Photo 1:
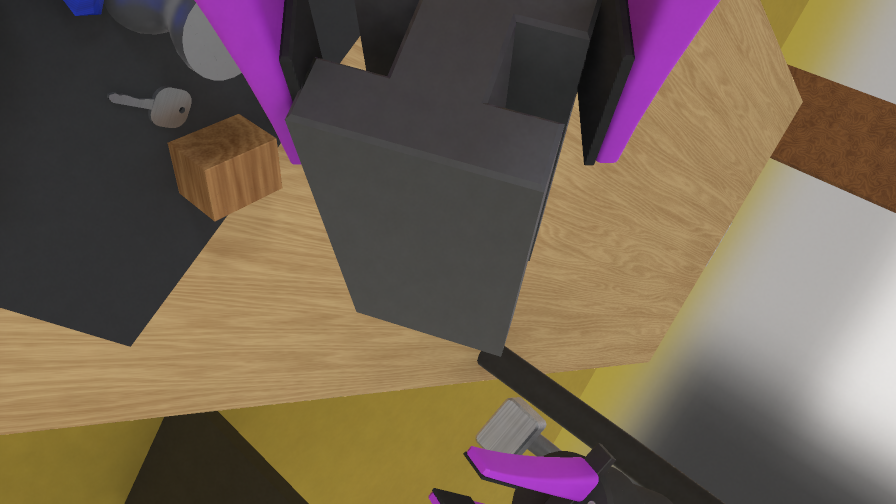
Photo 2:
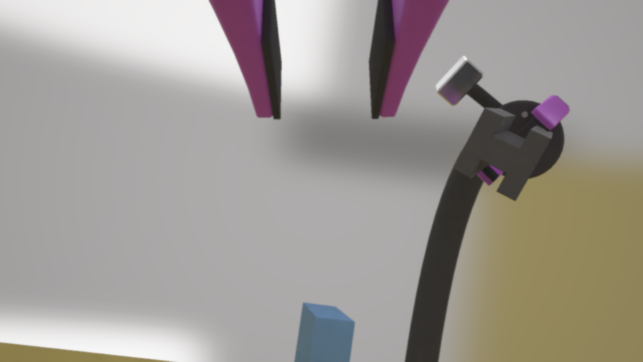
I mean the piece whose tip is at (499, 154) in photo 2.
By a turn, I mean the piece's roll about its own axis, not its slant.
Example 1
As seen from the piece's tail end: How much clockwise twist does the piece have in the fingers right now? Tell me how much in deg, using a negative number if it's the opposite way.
18
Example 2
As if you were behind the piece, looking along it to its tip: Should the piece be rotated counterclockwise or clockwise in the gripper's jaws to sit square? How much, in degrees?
Counterclockwise, 18°
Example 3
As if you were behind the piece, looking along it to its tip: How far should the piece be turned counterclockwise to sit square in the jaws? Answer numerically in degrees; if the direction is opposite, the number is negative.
18
